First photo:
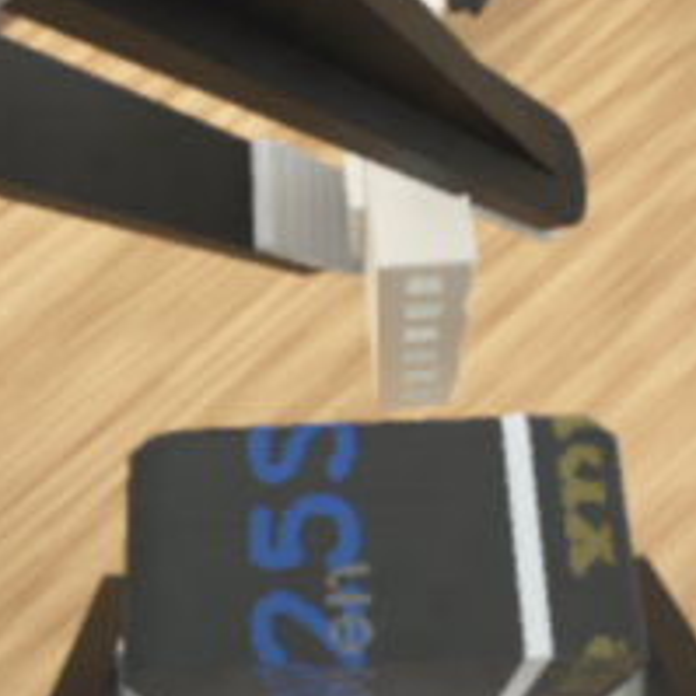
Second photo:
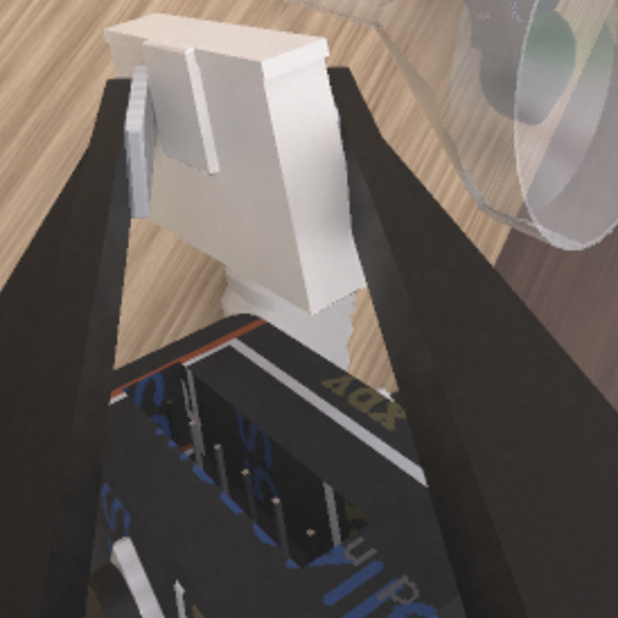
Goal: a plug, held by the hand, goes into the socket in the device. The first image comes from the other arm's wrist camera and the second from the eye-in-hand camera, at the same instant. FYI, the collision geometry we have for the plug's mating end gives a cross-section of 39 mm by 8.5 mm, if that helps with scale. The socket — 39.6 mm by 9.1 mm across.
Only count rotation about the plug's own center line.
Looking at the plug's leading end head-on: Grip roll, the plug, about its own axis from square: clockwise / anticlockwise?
Clockwise

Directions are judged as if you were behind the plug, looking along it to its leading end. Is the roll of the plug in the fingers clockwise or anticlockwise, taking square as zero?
Anticlockwise

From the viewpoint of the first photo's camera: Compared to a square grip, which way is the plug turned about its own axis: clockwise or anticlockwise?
Clockwise

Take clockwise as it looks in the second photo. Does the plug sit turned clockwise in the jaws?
No
